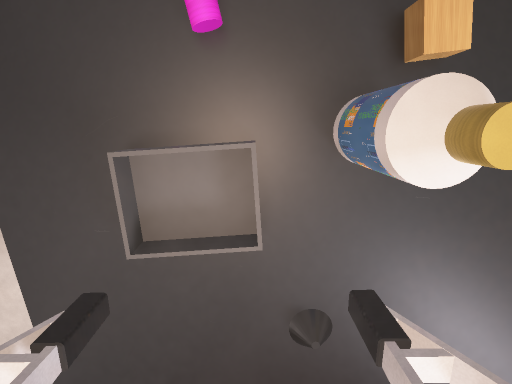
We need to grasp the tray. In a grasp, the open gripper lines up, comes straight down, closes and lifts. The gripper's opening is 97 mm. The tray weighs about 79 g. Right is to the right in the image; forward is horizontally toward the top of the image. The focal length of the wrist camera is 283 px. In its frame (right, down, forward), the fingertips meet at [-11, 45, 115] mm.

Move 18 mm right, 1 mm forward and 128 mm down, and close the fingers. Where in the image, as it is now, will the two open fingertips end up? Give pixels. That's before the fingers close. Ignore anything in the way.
[205, 209] and [319, 208]

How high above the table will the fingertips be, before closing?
41 mm

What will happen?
The fingers miss it, and close on air.
